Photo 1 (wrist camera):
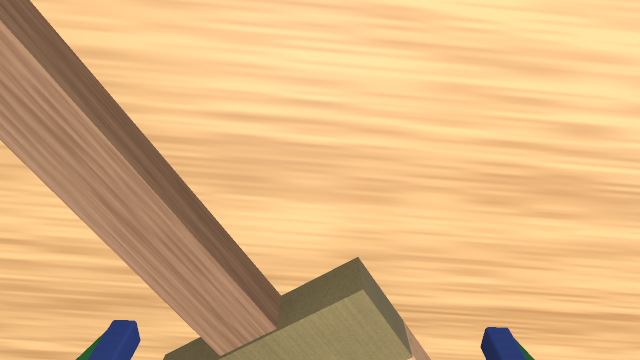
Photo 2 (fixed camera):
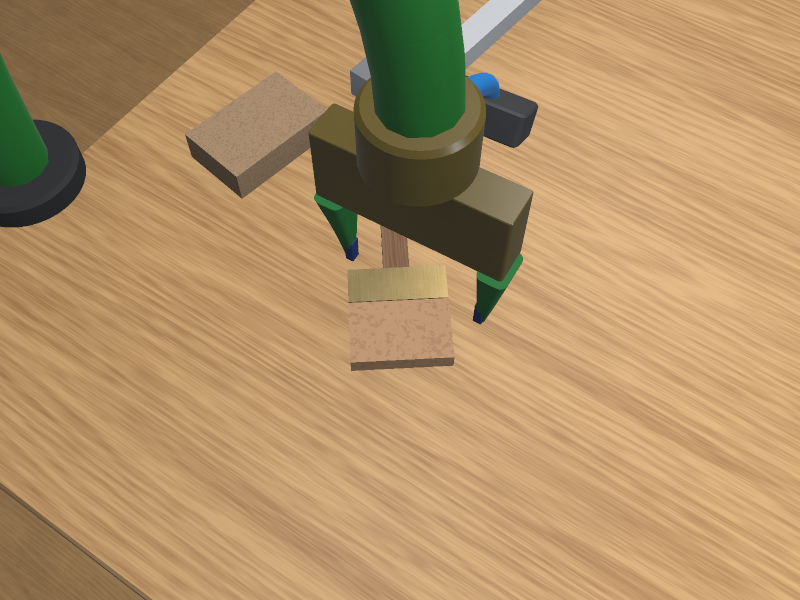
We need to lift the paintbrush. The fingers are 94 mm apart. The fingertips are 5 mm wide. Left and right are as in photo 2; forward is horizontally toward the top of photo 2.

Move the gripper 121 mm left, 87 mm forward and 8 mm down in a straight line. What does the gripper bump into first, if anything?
The paintbrush
